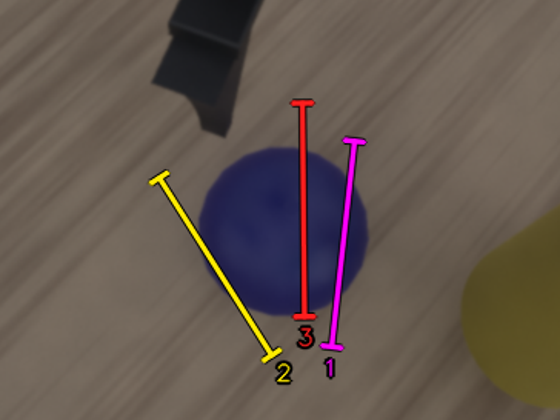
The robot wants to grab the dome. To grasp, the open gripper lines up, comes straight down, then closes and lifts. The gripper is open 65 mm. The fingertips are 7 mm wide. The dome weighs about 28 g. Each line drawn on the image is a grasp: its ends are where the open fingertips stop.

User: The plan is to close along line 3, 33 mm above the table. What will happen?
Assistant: The fingers miss it, and close on air.
